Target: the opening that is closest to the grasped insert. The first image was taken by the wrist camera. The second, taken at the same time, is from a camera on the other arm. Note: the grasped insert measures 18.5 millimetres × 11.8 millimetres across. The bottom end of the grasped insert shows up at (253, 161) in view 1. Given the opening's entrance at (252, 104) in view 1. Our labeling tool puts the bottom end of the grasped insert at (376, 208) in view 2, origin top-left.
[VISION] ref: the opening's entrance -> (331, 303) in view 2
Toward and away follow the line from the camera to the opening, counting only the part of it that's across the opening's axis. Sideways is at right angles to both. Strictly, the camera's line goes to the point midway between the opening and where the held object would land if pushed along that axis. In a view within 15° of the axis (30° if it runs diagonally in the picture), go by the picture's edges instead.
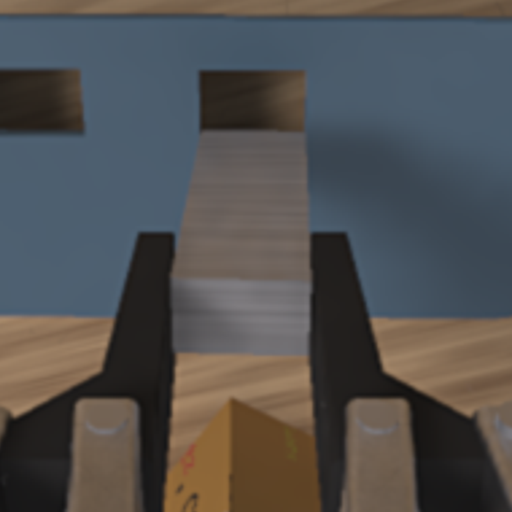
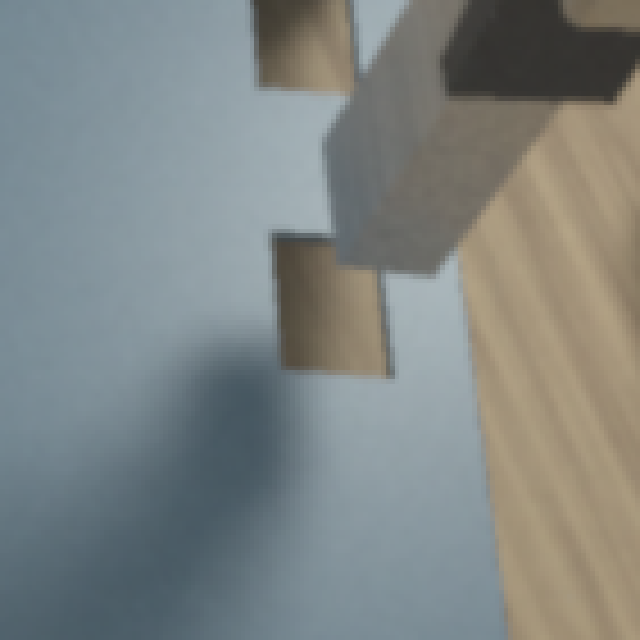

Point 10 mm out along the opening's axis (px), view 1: (252, 126)
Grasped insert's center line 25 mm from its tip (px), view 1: (248, 224)
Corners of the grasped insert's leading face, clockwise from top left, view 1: (201, 130), (305, 131), (303, 192), (202, 190)
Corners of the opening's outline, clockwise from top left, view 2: (269, 230), (379, 238), (395, 379), (281, 370)
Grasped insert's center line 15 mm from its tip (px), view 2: (426, 135)
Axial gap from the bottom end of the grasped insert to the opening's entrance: 22.3 mm
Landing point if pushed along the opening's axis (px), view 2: (323, 302)
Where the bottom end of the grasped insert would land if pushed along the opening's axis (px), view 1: (251, 108)
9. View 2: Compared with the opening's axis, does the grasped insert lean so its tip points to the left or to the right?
Left
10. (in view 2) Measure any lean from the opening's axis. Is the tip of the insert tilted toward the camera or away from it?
toward
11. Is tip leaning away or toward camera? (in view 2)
toward
